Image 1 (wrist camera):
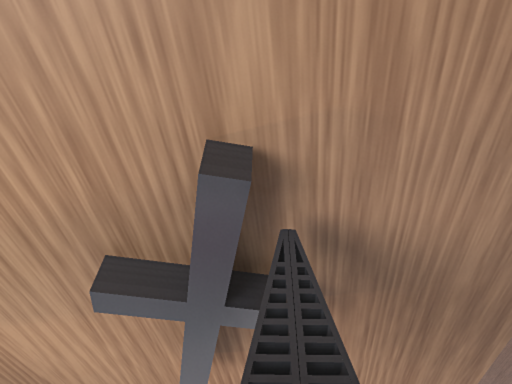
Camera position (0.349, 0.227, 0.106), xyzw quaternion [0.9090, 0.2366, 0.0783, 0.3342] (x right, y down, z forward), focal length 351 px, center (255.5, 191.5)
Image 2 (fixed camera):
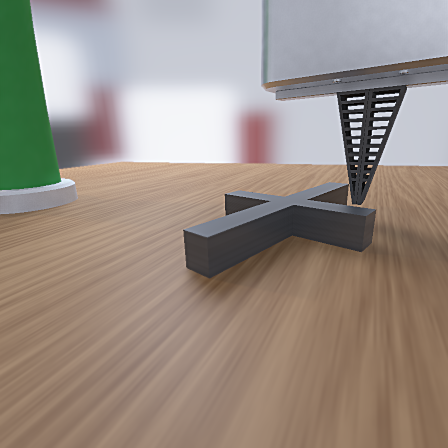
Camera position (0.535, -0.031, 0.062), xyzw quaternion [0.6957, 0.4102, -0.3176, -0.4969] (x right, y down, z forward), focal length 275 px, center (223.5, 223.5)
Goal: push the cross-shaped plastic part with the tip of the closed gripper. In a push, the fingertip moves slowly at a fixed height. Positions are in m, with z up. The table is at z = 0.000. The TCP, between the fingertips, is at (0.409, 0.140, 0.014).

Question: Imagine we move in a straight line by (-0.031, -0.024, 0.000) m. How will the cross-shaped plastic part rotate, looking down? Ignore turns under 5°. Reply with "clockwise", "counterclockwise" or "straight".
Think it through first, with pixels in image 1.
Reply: The push goes from (286, 244) to (190, 252).
In image 1, it goes mostly left.
The center of mass is at (206, 295). Projected to the push's height, it's at (205, 302).
The push's line passes above the center of mass.
Pushing left, above the center of mass, turns it counterclockwise.
Answer: counterclockwise

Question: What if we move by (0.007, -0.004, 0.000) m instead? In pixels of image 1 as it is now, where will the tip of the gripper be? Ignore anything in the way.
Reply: (295, 255)
